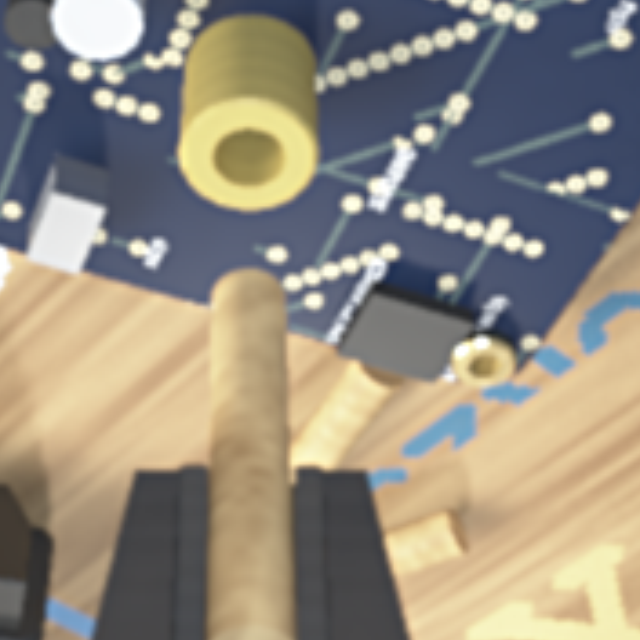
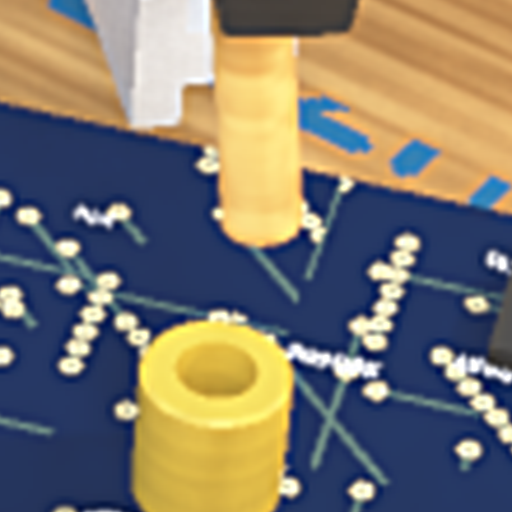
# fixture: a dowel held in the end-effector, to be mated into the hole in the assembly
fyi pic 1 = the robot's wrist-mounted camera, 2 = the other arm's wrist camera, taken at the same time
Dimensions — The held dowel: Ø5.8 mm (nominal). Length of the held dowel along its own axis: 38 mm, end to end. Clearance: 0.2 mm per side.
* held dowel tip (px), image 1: [249, 299]
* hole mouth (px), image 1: [249, 158]
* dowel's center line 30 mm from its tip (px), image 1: [250, 567]
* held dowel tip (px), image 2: [261, 219]
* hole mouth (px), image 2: [216, 369]
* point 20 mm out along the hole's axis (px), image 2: [235, 165]
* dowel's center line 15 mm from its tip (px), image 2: [253, 55]
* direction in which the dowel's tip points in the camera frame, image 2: [0.03, 0.74, 0.67]
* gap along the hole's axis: 1.47 cm
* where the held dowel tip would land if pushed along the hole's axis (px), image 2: [247, 366]
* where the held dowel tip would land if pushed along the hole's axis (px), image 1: [251, 180]
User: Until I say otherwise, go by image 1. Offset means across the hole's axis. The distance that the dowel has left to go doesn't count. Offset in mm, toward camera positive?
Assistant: -2.3 mm
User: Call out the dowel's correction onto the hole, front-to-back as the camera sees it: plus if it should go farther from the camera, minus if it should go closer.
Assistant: -2.3 mm
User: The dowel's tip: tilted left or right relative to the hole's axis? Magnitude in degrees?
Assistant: left, 1°
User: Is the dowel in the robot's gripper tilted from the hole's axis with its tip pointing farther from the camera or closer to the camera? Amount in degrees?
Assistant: farther, 6°
